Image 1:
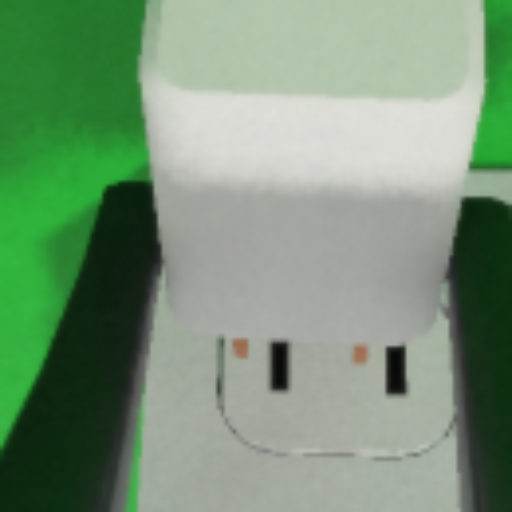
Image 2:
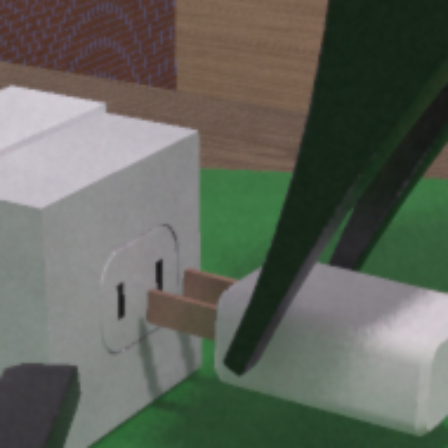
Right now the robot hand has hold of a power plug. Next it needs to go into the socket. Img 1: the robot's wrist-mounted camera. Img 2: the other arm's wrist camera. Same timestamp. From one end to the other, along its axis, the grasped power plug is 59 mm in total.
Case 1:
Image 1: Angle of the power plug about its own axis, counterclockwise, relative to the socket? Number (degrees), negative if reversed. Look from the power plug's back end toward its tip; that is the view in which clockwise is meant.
-2

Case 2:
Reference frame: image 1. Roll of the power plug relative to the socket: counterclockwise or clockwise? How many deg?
clockwise, 2°

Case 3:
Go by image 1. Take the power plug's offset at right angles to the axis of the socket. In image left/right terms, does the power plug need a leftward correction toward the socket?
No

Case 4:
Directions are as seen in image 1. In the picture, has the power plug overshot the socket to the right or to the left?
It has overshot to the left.

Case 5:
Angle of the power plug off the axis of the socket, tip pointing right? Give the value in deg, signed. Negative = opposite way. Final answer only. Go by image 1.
1

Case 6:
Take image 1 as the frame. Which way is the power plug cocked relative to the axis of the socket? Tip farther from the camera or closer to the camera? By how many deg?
closer, 2°

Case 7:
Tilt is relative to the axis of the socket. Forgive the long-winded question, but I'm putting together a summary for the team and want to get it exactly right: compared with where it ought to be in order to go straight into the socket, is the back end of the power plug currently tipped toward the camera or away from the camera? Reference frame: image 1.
Away

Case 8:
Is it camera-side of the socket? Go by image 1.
No.

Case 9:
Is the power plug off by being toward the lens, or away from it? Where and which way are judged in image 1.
Away from the lens, 1.6 mm.

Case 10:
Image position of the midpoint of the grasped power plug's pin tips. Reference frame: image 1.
(301, 335)

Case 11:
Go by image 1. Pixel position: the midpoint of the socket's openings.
(337, 363)

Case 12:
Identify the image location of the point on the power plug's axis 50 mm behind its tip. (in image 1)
(311, 75)

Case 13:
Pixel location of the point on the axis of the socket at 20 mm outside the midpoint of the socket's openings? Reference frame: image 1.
(347, 286)

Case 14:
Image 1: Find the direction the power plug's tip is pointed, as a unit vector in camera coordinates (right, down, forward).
[0.03, 0.54, 0.84]

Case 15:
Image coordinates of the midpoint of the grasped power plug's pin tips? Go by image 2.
(166, 294)

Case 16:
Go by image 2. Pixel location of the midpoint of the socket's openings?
(140, 289)

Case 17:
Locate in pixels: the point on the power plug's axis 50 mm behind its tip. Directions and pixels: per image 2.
(409, 357)

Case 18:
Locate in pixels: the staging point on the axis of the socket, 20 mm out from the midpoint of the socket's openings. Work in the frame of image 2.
(233, 310)

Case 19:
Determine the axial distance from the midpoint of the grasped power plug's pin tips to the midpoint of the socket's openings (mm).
3.0 mm

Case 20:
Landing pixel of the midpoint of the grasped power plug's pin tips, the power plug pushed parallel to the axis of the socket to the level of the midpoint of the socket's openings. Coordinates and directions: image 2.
(152, 291)

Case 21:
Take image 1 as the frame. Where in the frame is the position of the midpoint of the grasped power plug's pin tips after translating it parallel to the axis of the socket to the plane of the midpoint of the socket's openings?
(300, 345)

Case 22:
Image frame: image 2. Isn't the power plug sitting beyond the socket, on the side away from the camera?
Yes

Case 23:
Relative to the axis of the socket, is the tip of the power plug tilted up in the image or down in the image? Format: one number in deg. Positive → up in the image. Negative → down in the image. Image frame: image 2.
1

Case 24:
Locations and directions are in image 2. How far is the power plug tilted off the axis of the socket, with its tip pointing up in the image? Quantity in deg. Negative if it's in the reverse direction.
1
